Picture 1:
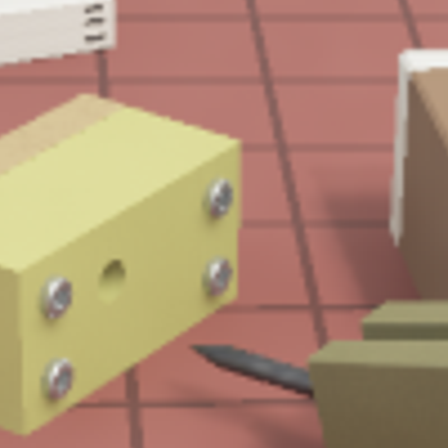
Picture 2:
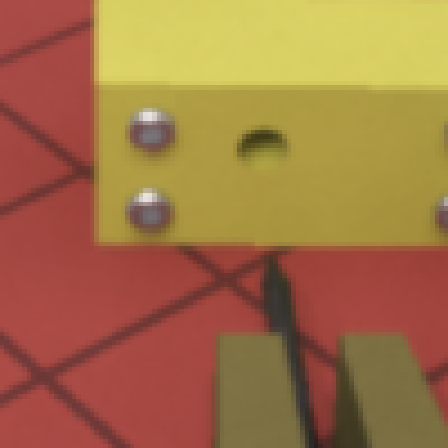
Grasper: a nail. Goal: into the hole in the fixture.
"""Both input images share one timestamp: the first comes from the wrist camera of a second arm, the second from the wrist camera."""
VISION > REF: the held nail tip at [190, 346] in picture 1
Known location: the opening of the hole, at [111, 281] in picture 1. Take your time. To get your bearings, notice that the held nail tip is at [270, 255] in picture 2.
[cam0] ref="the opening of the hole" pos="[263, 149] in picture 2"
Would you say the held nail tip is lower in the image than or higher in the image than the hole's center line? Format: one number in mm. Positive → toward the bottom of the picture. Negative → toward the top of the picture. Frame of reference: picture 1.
4
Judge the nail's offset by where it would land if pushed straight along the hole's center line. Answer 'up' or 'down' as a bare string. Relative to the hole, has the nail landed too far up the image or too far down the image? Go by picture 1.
down
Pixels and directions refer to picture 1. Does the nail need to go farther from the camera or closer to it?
Closer to the camera, by 3 mm.
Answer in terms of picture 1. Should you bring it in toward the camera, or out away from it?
In toward the camera
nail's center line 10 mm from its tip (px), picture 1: [265, 369]
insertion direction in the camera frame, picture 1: [-0.85, -0.35, 0.40]
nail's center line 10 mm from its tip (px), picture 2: [282, 323]
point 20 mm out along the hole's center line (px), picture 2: [278, 277]
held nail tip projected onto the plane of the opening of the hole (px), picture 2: [262, 188]
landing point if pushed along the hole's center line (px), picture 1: [113, 319]
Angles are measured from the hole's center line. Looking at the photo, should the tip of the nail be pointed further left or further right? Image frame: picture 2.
It should be pointed further right.
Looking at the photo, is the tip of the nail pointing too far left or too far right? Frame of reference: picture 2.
It's pointing too far left.
